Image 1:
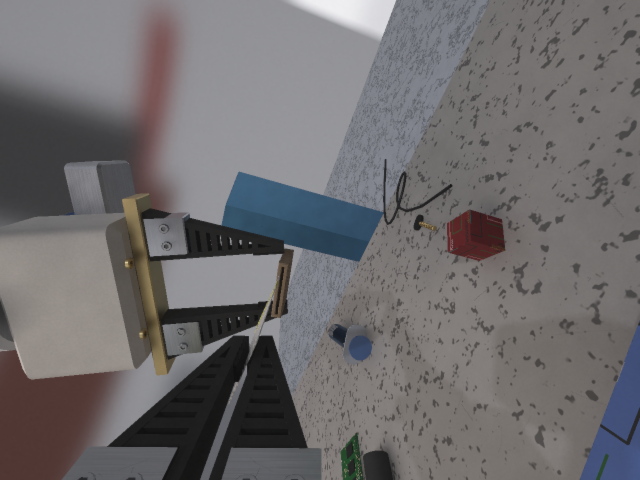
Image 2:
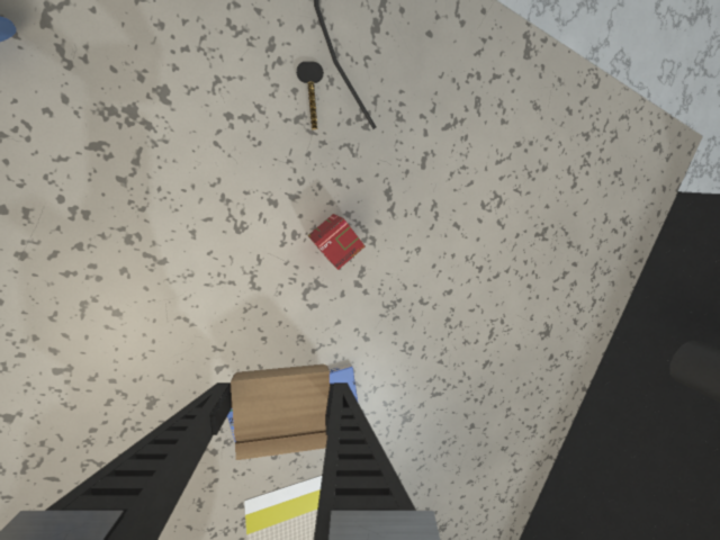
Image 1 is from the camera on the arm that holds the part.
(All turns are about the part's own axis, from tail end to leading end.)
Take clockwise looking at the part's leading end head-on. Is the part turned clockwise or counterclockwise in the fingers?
counterclockwise

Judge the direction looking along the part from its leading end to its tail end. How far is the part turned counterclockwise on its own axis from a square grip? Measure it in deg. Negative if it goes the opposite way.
24

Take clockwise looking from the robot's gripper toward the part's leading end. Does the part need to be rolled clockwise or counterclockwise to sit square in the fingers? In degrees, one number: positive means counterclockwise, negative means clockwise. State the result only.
24

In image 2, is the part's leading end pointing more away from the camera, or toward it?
toward

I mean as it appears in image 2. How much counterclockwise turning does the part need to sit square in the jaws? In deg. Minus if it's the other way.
-24
